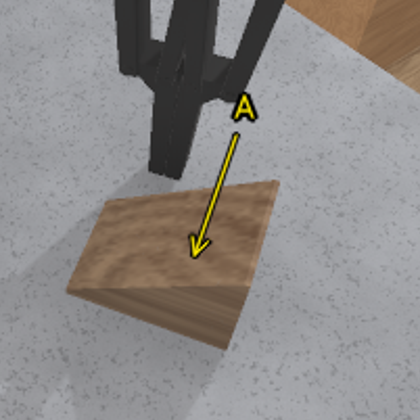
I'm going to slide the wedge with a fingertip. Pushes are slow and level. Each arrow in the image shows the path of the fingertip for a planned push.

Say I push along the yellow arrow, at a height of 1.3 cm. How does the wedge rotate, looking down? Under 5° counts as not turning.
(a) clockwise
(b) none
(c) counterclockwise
b
